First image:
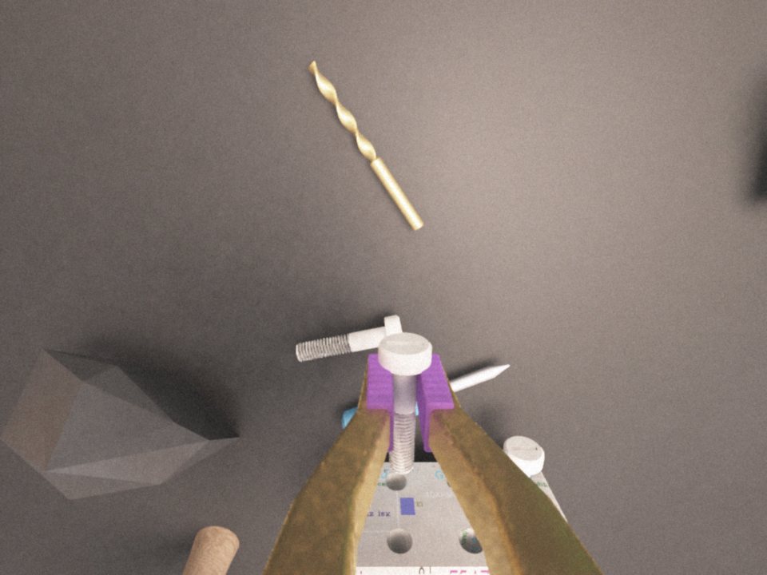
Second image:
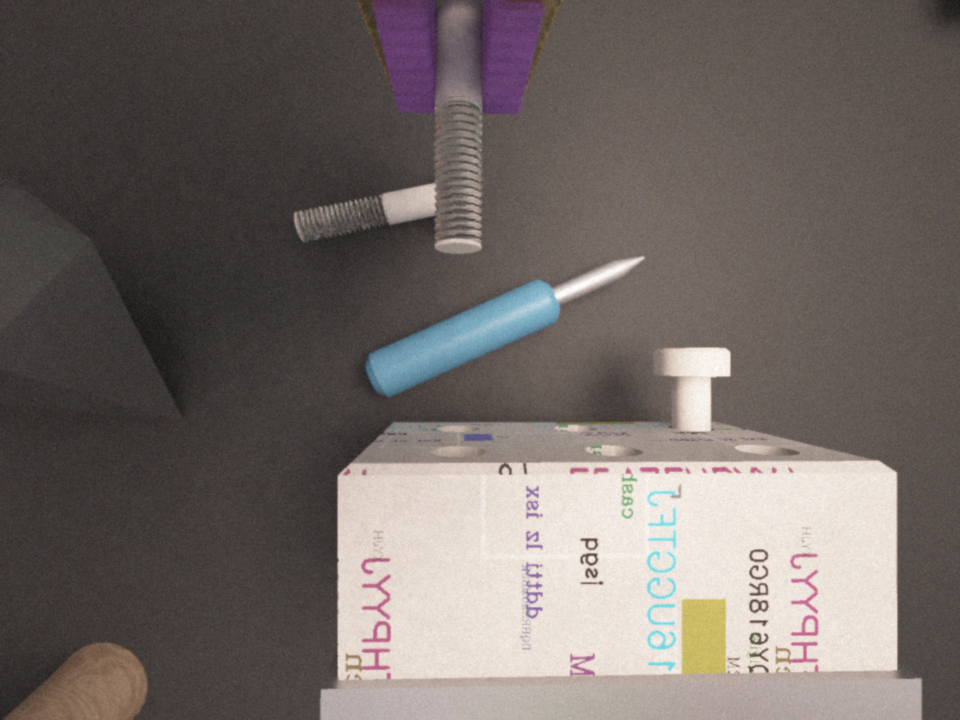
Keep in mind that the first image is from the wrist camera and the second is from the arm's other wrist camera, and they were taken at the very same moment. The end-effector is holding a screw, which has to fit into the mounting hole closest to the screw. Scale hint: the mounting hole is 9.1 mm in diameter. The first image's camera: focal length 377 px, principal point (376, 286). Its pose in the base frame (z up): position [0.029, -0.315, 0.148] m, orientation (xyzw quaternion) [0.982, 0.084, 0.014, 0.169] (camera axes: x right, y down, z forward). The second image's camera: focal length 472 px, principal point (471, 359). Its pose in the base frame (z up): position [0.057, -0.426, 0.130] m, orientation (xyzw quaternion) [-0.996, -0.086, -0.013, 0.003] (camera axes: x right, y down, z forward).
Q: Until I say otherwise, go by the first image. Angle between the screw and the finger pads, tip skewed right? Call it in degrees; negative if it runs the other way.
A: 0
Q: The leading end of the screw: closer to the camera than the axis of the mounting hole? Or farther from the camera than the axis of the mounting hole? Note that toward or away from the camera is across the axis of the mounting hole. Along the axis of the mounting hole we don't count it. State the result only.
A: Farther
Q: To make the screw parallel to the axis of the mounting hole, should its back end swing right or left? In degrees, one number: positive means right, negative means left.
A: 0
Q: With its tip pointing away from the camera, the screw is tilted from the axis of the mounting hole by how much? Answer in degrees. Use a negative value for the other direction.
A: 0
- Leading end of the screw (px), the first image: (401, 464)
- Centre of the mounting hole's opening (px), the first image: (399, 540)
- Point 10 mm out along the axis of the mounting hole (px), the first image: (400, 519)
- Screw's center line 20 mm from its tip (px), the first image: (402, 413)
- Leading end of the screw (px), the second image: (458, 248)
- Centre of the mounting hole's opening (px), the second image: (458, 451)
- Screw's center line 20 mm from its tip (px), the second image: (458, 127)
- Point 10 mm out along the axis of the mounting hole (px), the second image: (458, 389)
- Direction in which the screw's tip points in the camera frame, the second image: [0.00, 1.00, -0.01]
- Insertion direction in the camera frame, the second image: [0.00, 1.00, 0.00]
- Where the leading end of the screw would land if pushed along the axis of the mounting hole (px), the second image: (458, 450)
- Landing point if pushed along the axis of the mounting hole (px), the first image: (399, 538)
